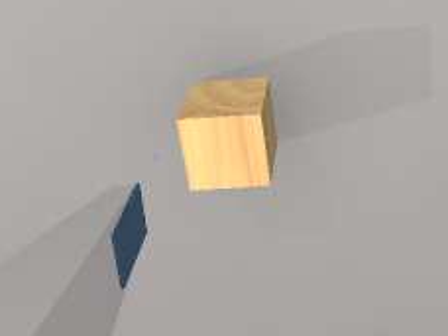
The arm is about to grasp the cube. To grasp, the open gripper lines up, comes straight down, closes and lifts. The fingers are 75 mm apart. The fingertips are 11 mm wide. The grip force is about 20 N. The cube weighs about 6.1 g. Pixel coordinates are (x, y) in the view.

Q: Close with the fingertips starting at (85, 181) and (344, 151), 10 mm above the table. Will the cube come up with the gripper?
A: Yes
